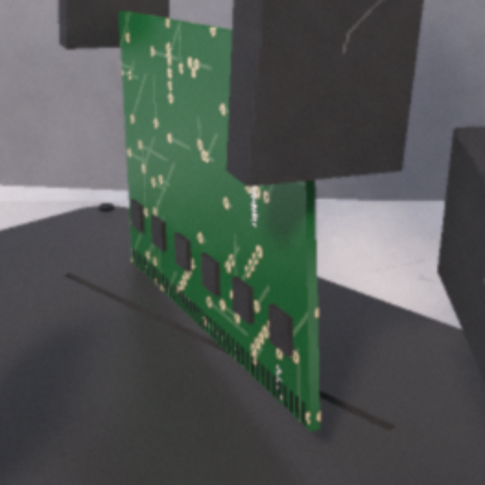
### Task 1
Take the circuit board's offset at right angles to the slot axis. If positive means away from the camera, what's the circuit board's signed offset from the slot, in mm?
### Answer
-1.8 mm
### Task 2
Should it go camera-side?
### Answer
No.
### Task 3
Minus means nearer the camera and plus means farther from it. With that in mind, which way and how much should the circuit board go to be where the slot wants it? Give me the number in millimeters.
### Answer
+1.8 mm
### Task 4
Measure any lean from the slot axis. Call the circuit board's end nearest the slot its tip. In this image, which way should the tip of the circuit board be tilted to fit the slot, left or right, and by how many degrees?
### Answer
Left, 3 degrees
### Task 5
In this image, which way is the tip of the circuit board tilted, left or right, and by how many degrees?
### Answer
Right, 3 degrees
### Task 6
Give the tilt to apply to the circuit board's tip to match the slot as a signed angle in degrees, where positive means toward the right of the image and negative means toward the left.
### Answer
-3°
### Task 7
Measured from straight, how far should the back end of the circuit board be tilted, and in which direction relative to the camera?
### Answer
3°, toward the camera
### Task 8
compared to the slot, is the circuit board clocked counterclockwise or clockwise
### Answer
clockwise
